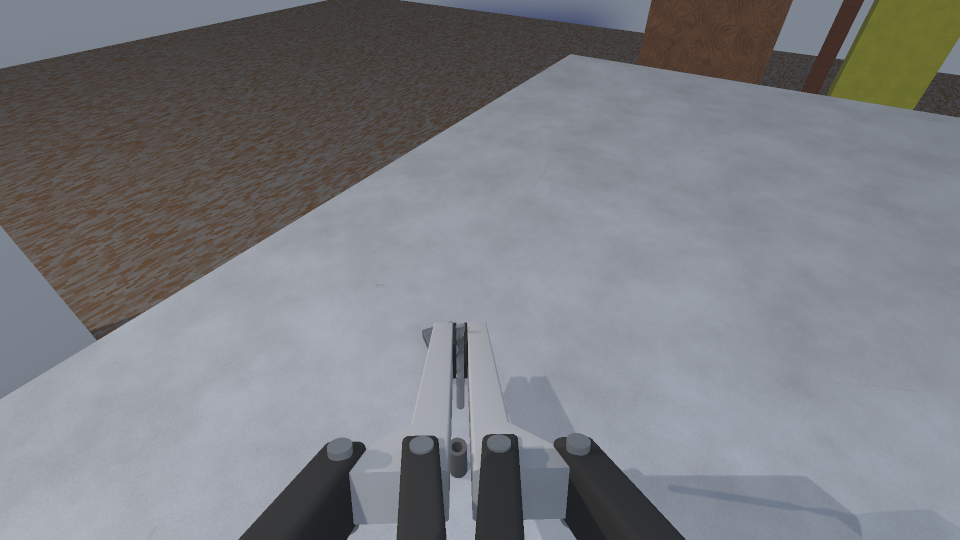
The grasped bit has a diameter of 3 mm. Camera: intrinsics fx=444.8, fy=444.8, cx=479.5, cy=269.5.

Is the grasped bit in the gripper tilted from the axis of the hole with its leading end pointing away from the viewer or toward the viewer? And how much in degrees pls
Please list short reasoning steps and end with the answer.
If it were straight, the grasped bit would be seen about 33° from end-on
It's seen about 29° from end-on
Its back end leans 33 - 29 = 4° toward the viewer, so its leading end points away from the viewer
Final answer: 4° away
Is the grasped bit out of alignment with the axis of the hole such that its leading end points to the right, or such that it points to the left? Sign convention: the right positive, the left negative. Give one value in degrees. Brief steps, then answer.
Leading end at (460, 406)
30 mm back along its center line: (460, 361)
If it were straight, that would be at (458, 356)
The difference has a component of 1.5 px to the right
At about 2.97 px/mm, that's 1.5 / 2.97 = 0.5 mm
Its back end leans asin(0.5 / 30) = 1° that way, so its leading end points to the left
Final answer: -1
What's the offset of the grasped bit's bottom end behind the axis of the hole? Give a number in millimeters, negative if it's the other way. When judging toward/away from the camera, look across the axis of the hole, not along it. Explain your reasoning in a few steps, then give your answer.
Leading end at (460, 406), hole at (457, 446)
Gap along the axis ≈ 24.5 mm
Pushed straight in, it lands at (461, 439)
Its miss has a component of 7.1 px away from the viewer
Scale that way ≈ 2.27 px/mm
Offset = 7.1 / 2.27 = 3.1 mm
Final answer: +3.1
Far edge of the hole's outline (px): (457, 441)
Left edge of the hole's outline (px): (451, 446)
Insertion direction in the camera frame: [-0.01, 0.76, 0.65]
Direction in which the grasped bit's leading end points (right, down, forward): [-0.03, 0.72, 0.70]
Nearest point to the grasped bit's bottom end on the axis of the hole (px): (455, 413)
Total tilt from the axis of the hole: 4°
